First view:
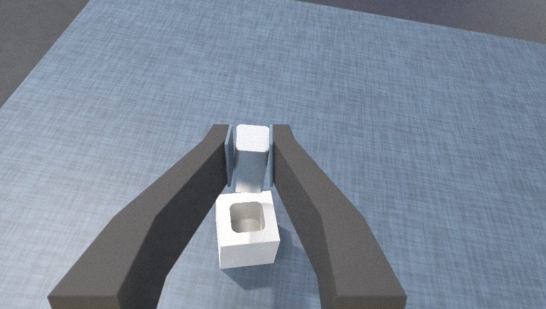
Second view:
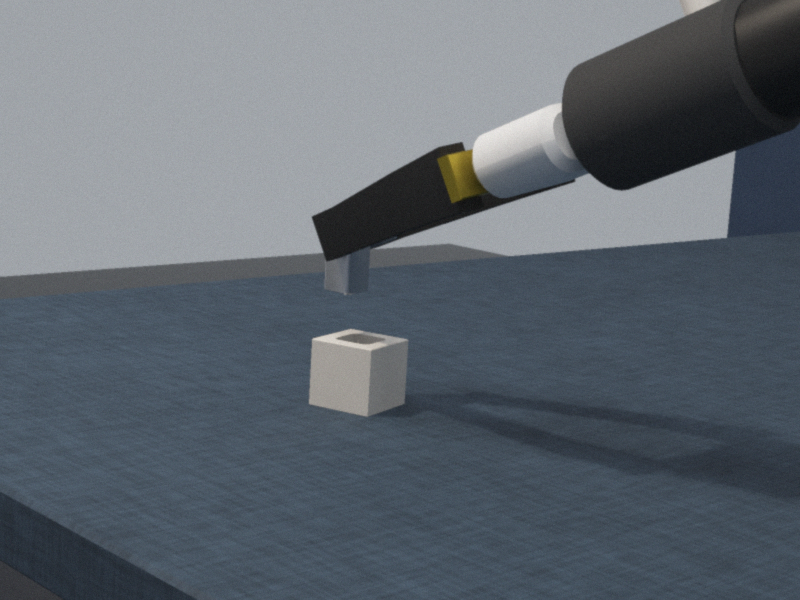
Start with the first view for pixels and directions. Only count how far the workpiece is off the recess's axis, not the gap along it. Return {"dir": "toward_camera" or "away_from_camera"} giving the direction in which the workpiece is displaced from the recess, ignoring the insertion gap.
{"dir": "away_from_camera"}

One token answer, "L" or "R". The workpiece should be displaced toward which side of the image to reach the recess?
R

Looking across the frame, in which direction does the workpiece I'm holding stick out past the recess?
To the left.

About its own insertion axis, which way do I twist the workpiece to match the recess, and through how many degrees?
Counterclockwise, through 10 degrees.
